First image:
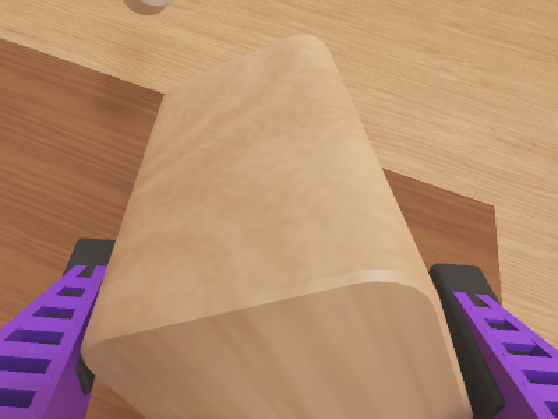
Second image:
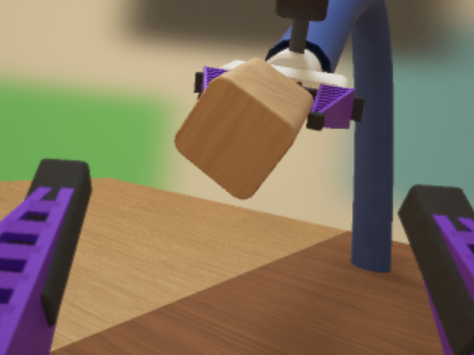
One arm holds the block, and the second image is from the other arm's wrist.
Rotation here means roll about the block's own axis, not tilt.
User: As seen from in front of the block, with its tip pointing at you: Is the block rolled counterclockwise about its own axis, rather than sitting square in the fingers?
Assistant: No
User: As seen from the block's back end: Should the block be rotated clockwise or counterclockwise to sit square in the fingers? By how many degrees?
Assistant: 28° clockwise
